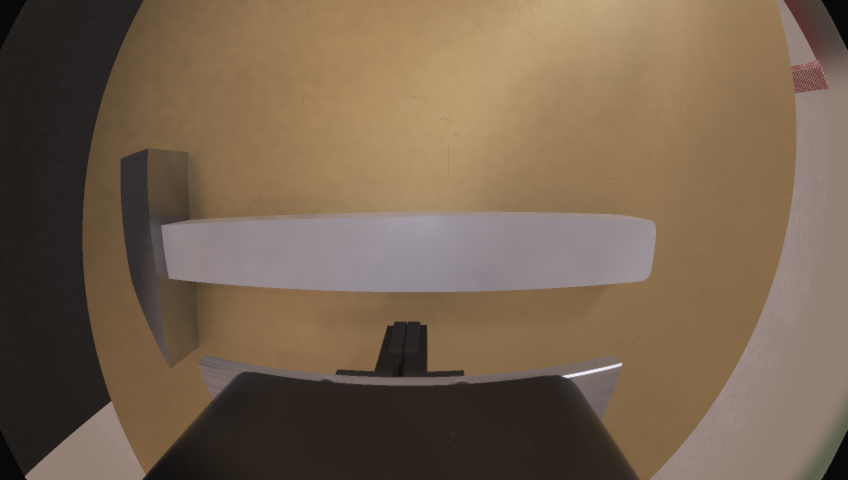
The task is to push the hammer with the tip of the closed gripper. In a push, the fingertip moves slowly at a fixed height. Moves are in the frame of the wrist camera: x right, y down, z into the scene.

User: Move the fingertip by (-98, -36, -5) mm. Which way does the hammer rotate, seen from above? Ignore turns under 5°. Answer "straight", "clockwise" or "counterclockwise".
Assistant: counterclockwise

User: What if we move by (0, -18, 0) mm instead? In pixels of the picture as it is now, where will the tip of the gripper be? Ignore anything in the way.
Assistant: (407, 294)
